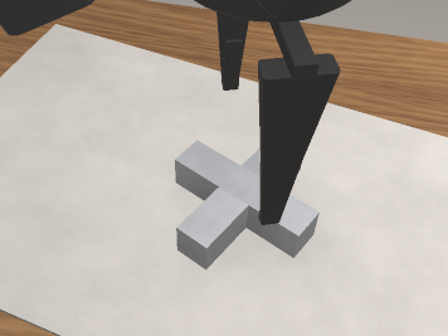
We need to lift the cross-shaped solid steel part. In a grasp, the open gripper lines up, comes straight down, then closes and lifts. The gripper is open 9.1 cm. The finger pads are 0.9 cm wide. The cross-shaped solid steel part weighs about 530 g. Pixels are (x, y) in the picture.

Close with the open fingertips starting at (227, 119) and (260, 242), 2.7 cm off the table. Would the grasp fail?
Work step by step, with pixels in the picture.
Way in: clear.
Between the pads: nothing. They close 0.6 cm short of it.
Answer: Yes
